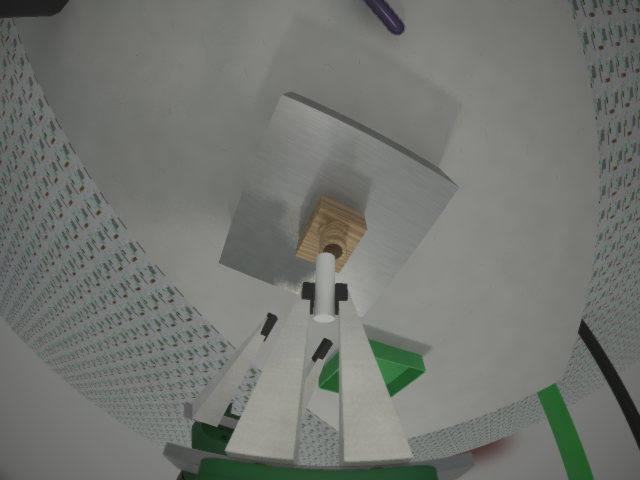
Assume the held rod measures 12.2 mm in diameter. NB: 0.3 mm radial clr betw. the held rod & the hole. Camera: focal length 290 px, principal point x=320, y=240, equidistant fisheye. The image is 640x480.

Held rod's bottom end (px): x=325, y=258
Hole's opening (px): x=332, y=251
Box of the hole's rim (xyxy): [323, 243, 342, 259]
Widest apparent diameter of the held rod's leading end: 19 px
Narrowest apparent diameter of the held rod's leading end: 11 px
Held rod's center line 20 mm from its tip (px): x=325, y=284
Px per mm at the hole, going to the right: 1.5
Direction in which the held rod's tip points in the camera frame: [0.03, -0.78, 0.62]
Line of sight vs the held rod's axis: 55°
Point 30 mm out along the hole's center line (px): x=332, y=281
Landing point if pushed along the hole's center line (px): x=325, y=254

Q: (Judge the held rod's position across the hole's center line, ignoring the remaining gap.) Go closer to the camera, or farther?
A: Closer.

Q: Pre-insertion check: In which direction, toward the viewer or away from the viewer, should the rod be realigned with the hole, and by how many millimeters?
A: Toward the viewer, 2.3 mm

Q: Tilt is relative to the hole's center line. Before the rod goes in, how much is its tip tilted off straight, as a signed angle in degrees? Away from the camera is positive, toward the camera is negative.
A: -20°

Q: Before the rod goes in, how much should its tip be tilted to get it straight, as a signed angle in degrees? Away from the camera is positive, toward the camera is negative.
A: +20°

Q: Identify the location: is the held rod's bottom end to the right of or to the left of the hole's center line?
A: Left

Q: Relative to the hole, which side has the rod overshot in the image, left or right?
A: Left
